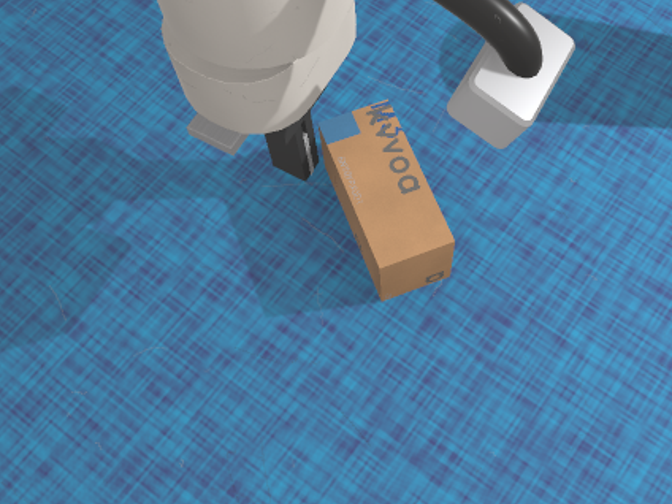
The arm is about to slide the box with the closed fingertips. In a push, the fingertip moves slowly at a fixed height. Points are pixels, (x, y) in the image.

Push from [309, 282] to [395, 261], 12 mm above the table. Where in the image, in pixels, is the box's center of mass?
[384, 200]

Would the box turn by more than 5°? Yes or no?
Yes
